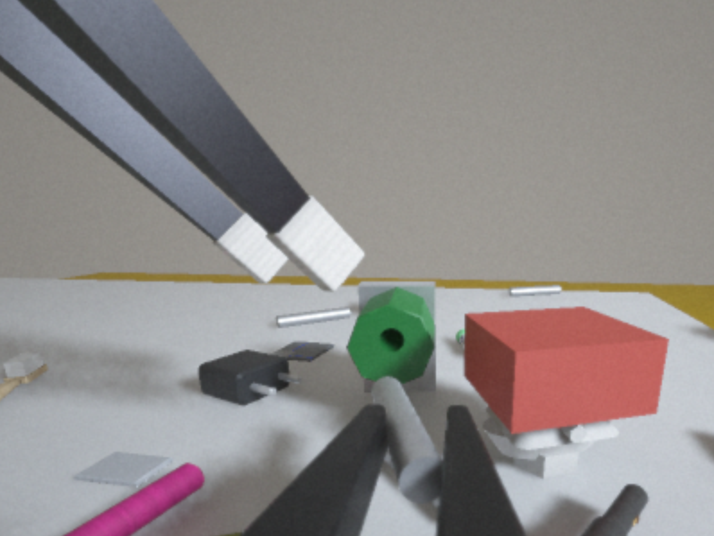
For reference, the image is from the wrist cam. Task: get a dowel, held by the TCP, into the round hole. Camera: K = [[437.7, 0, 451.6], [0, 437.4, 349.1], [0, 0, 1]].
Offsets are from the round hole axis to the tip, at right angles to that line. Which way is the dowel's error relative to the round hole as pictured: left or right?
Right
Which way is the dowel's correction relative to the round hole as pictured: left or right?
Left
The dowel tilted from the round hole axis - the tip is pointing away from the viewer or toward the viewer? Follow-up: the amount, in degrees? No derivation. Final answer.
Away, 9°
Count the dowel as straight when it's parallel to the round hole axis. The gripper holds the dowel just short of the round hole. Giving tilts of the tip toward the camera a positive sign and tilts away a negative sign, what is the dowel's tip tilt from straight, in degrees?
-9°
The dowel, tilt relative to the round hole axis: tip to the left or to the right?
Left
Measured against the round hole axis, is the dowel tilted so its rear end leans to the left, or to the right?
Right
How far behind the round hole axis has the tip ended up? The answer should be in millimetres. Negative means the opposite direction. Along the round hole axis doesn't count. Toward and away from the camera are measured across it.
5.2
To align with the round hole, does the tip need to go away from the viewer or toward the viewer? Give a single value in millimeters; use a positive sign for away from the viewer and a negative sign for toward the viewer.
-5.2
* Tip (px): (386, 391)
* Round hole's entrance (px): (391, 340)
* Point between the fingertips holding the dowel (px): (417, 427)
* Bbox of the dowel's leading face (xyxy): [371, 376, 402, 406]
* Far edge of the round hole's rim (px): (388, 351)
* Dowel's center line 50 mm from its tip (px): (410, 448)
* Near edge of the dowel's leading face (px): (390, 377)
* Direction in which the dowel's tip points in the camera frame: [-0.26, -0.20, 0.94]
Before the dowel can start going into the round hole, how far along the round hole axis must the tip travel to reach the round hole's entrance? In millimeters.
Unclear from this far: probably 42 to 63 mm. A closer look would settle it.
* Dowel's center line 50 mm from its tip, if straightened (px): (368, 468)
